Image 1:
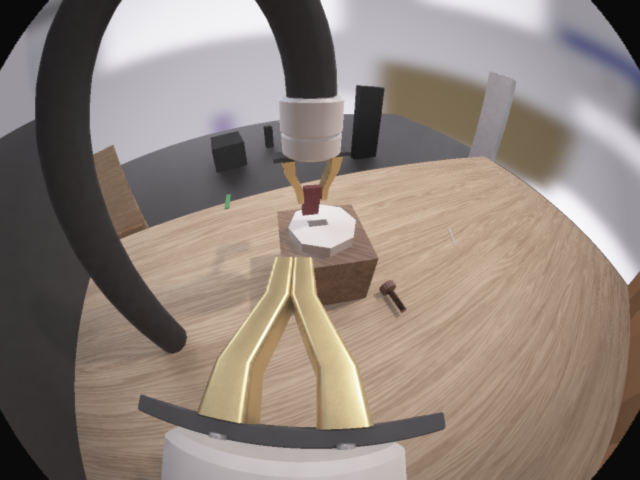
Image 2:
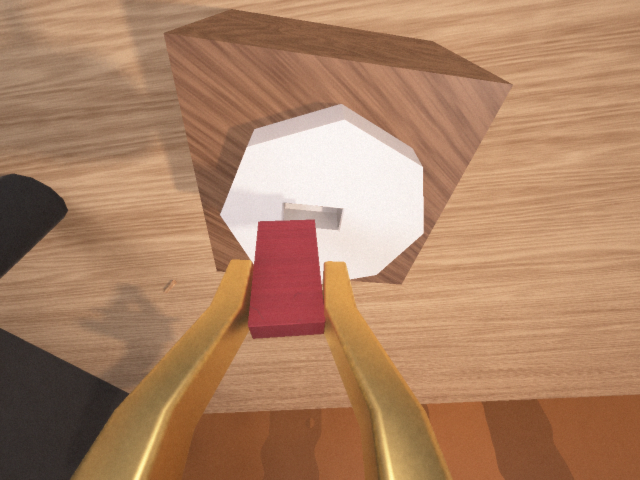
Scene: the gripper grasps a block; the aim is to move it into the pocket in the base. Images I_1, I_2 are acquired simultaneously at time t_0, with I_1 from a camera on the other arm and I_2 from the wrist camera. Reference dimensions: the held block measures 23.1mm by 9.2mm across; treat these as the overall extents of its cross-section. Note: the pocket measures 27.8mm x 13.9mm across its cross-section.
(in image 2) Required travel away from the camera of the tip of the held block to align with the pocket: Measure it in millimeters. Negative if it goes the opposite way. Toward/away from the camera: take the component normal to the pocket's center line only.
5.8
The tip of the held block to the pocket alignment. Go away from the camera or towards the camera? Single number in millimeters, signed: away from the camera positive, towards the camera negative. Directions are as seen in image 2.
5.8
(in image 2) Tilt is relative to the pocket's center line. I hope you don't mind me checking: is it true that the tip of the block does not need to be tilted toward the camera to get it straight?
Yes
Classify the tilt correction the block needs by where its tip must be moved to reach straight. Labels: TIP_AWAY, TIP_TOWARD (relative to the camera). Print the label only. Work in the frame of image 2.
TIP_AWAY
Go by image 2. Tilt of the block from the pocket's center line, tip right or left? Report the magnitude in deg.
left, 5 degrees
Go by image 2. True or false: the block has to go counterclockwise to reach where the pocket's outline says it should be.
False.
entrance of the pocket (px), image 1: (317, 222)
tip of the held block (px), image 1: (309, 213)
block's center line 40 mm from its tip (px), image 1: (312, 189)
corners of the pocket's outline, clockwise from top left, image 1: (307, 220), (326, 218), (328, 224), (309, 226)
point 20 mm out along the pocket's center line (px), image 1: (317, 211)
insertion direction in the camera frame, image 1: [-0.02, 0.72, 0.69]
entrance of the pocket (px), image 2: (312, 218)
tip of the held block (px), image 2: (287, 227)
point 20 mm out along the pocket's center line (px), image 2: (311, 247)
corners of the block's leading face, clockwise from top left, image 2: (258, 220), (314, 218), (314, 234), (261, 236)
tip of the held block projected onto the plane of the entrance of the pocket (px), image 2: (289, 206)
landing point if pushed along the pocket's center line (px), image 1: (309, 221)
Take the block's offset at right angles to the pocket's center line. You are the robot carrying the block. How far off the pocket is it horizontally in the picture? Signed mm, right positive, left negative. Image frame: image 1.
-11.6 mm
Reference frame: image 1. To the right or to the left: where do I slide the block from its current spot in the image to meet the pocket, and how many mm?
To the right, 11.6 mm
